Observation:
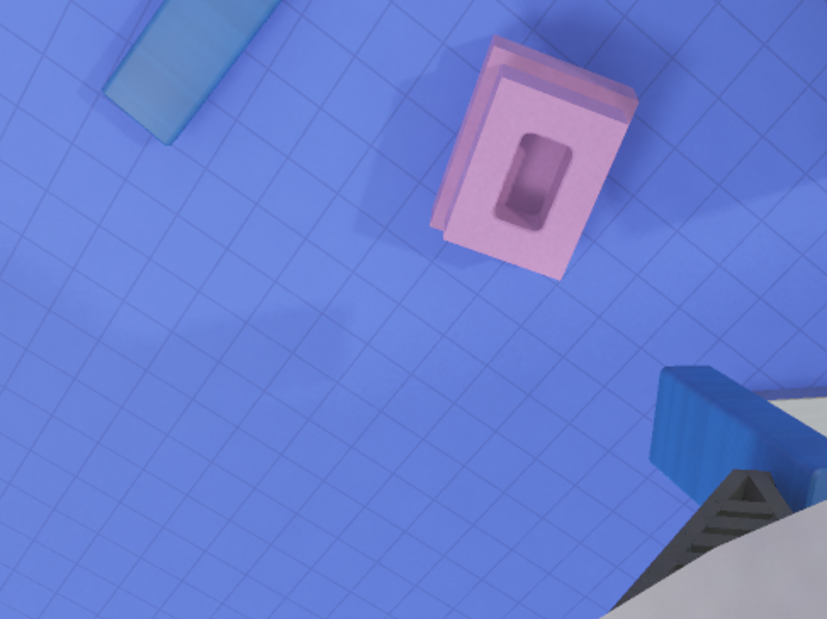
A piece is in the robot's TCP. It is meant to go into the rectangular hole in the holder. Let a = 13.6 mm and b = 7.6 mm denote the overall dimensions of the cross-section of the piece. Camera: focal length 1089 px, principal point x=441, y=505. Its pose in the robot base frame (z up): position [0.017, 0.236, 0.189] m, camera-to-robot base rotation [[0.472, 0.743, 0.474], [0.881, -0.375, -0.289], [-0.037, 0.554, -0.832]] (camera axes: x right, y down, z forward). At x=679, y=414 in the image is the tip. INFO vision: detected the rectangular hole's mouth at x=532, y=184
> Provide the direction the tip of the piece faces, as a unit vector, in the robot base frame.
[0.03, -0.31, -0.95]

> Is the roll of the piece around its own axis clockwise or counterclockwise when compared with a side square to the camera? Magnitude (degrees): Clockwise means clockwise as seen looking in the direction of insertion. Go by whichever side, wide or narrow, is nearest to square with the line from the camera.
34° counterclockwise

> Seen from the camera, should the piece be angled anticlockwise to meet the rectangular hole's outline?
No

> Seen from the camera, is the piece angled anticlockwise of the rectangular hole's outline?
Yes

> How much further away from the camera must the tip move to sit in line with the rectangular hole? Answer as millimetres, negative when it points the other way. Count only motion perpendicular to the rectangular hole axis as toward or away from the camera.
-21.4

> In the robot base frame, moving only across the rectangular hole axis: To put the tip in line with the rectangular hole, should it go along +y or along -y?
-y

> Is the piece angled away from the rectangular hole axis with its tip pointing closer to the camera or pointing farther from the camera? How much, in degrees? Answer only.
6° farther

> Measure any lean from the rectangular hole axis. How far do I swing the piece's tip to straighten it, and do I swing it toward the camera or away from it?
6°, toward the camera

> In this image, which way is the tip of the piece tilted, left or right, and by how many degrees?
Left, 17 degrees

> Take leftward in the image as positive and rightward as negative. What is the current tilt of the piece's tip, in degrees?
17°

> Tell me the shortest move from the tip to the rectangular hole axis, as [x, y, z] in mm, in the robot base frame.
[-23.8, -8.5, 0.0]

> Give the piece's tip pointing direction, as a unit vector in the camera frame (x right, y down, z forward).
[-0.22, -0.39, 0.89]

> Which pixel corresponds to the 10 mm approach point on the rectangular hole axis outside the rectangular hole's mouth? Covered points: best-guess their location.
x=534, y=204

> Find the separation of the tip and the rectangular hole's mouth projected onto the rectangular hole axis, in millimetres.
43.3

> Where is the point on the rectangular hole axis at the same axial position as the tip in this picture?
x=544, y=291

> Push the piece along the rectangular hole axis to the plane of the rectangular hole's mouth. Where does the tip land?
x=641, y=287
